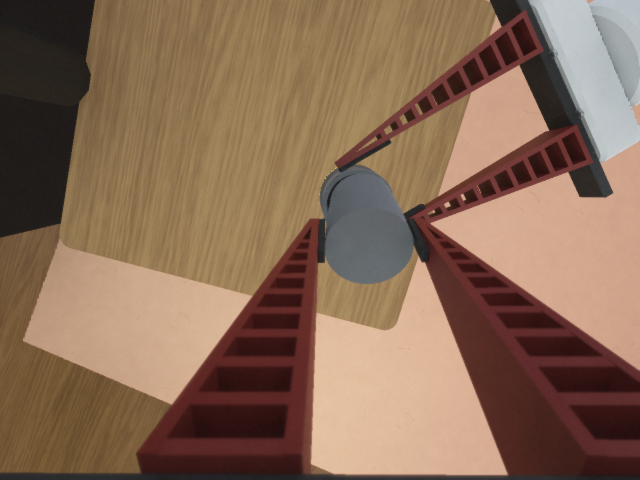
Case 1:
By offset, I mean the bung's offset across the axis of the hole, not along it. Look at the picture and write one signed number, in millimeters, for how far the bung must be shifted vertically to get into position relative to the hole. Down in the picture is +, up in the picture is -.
+4 mm
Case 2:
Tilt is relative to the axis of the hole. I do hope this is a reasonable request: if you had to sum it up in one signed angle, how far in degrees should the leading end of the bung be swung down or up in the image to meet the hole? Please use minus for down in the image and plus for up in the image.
-20°
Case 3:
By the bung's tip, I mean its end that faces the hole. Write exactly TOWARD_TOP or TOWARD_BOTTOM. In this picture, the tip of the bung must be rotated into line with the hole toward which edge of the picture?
TOWARD_BOTTOM
